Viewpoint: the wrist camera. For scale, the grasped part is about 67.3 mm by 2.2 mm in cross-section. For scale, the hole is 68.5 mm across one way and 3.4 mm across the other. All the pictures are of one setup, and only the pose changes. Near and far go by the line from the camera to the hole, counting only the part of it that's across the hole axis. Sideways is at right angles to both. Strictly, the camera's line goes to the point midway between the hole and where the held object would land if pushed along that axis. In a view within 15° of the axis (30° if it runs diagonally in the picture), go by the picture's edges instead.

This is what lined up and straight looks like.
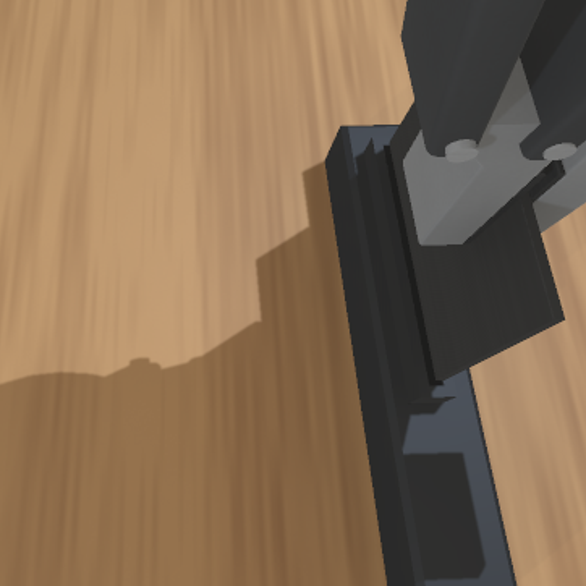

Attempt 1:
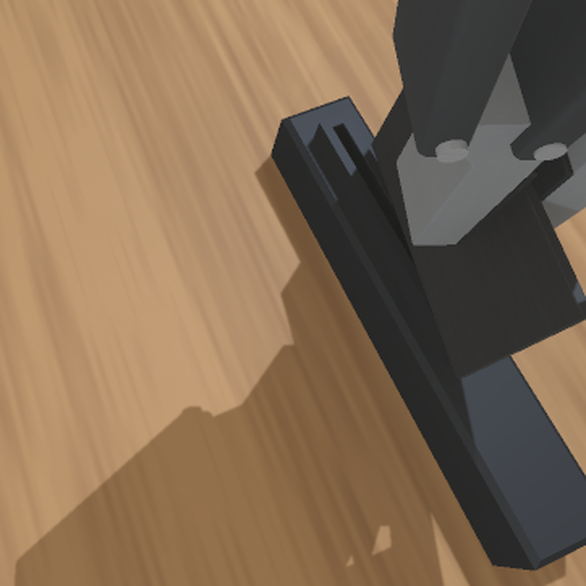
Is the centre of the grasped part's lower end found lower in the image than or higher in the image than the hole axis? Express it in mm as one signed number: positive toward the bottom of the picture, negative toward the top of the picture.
8.2
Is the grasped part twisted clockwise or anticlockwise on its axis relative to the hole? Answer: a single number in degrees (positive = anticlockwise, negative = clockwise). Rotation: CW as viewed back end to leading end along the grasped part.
-11
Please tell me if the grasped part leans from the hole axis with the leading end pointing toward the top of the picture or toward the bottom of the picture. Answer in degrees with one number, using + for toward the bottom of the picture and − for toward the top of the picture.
0
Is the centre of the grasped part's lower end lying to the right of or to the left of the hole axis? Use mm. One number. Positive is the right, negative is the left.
2.8

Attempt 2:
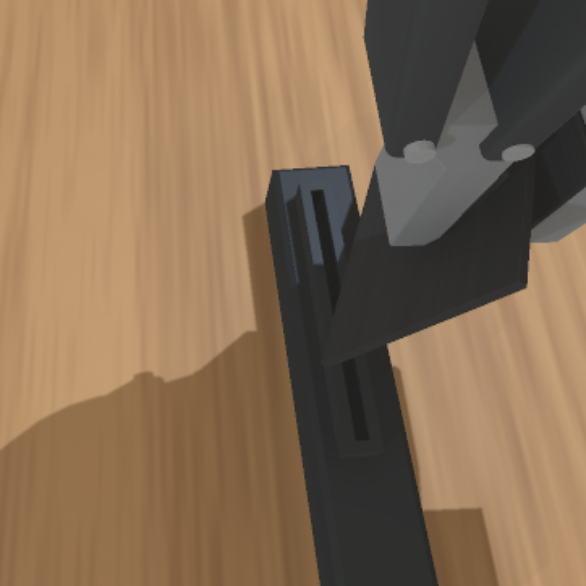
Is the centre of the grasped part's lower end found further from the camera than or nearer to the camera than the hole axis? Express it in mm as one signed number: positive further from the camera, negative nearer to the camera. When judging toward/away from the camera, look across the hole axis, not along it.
10.7
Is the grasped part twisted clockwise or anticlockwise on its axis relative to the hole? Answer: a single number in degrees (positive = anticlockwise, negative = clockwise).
-28
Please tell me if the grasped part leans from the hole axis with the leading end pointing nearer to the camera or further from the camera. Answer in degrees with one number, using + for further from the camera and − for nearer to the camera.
-18
